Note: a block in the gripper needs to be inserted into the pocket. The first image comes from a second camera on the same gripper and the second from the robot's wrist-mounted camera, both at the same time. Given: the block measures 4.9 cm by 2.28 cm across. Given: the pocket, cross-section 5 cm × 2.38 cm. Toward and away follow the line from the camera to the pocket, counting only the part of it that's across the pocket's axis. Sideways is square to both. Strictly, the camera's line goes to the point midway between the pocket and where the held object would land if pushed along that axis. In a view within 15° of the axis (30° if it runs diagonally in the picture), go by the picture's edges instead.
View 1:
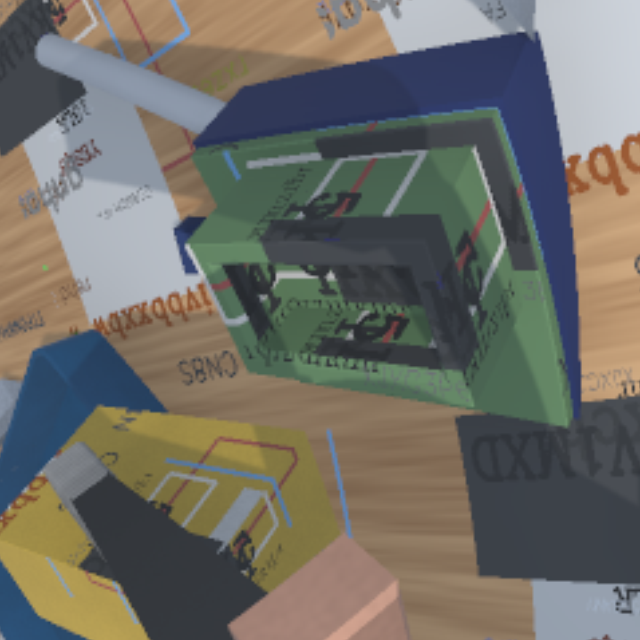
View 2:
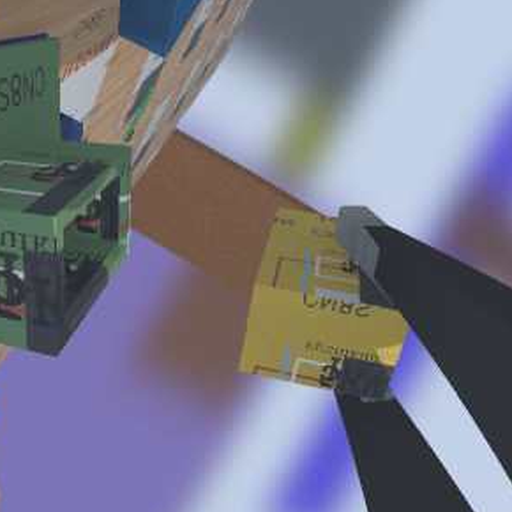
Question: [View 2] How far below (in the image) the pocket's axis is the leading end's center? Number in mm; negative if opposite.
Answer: 5
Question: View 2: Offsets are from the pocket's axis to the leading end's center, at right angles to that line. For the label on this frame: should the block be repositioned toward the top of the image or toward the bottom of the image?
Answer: Top
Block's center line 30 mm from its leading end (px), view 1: (116, 590)
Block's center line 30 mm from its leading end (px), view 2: (373, 301)
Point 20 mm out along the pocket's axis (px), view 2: (171, 249)
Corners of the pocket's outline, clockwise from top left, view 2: (126, 172), (124, 242), (67, 321), (66, 233)
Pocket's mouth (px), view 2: (100, 238)
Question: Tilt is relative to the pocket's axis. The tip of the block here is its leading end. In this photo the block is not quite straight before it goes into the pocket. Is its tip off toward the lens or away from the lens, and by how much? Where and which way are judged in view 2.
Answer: Away from the lens, 3°
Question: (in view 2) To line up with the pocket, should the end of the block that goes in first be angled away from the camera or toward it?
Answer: toward
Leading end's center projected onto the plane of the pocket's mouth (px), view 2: (96, 255)
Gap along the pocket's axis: 45 mm
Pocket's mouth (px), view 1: (324, 318)
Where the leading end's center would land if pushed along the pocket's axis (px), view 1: (331, 306)
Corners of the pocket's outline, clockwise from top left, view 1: (216, 270), (405, 272), (439, 377), (257, 354)
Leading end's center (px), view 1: (214, 465)
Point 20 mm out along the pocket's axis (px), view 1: (277, 384)
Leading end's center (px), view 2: (261, 280)
